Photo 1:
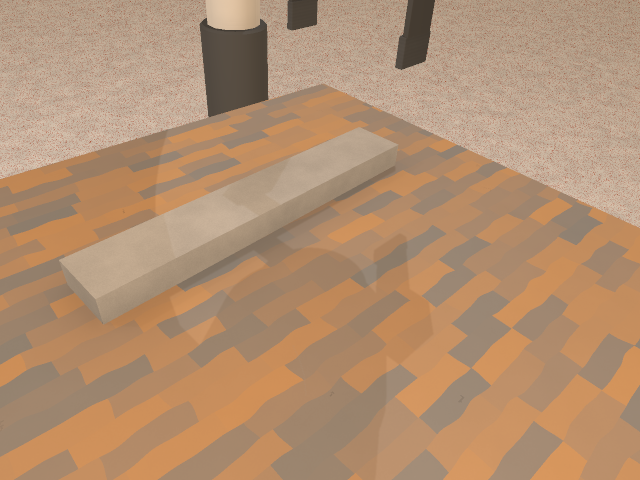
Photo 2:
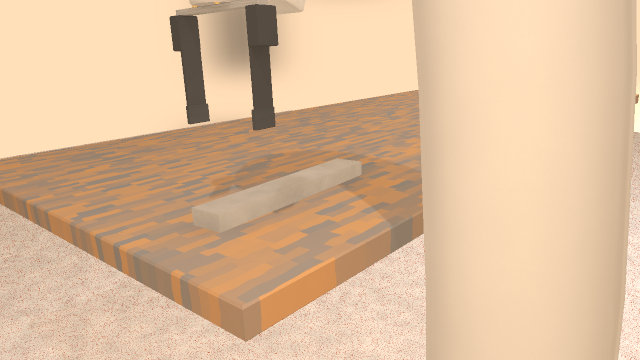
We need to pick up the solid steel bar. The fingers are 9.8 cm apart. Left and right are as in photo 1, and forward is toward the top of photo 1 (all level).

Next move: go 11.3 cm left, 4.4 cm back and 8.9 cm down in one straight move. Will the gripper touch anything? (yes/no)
yes
